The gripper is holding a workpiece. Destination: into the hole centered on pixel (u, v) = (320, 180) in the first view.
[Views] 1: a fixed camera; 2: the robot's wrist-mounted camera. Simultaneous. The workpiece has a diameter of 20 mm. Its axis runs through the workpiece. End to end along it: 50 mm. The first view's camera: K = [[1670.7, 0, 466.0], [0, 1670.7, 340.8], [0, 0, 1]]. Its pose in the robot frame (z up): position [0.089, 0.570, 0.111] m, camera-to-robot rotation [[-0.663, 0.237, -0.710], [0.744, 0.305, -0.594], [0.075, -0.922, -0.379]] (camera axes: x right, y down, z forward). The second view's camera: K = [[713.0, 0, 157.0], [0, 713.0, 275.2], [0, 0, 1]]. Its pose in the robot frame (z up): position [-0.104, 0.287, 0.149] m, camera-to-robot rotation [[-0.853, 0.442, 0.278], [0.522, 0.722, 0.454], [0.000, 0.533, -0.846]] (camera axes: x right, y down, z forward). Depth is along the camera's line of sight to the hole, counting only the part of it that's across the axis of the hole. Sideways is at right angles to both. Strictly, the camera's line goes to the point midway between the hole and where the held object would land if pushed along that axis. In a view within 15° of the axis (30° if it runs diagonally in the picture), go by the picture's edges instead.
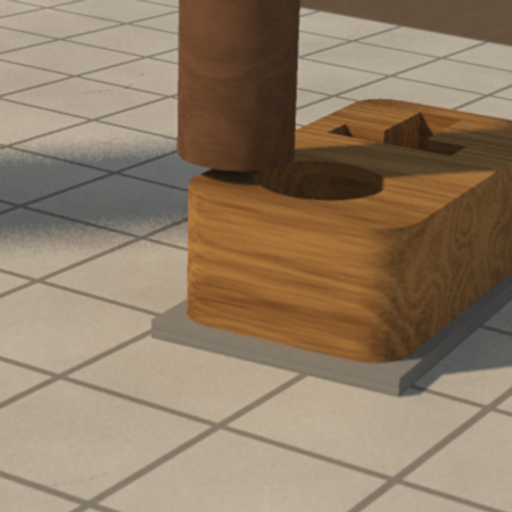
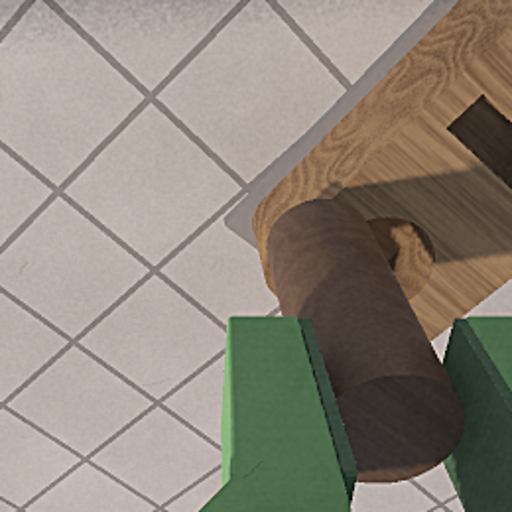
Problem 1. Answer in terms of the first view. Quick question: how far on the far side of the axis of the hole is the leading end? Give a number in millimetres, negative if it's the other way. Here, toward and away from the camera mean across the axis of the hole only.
3.9
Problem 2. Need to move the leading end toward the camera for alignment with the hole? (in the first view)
Yes
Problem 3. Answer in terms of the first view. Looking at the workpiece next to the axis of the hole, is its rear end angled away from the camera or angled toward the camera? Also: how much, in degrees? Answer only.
0°
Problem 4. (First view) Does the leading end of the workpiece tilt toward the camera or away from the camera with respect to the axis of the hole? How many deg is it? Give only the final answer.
0°
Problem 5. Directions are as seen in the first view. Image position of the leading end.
(236, 153)
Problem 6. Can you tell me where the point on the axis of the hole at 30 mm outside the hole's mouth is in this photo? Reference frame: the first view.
(328, 4)
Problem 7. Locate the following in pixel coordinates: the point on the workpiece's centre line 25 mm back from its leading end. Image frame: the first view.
(239, 8)
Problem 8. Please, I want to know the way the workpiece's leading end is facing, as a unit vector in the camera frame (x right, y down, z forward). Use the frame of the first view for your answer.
[-0.08, 0.92, 0.38]
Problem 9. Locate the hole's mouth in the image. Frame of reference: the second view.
(378, 266)
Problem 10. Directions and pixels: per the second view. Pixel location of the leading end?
(317, 244)
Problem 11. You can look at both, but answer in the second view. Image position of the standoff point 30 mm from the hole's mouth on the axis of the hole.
(425, 361)
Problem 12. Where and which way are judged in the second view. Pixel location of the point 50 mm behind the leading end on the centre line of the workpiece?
(389, 430)
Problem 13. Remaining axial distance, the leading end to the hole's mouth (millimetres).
2.8 mm
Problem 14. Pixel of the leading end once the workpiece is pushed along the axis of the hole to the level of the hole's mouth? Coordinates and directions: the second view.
(315, 237)
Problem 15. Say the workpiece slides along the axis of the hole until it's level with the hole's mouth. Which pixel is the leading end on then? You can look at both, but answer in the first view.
(235, 169)
